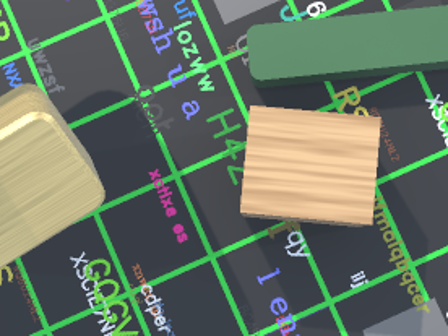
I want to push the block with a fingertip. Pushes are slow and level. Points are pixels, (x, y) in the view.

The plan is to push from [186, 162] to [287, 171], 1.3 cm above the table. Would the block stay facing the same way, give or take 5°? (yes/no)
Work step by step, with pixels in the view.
In the view, it goes mostly right.
The center of mass is at [307, 170].
The push's line passes through the center of mass.
Pushing right, through the center of mass, slides it with almost no turn.
Answer: yes
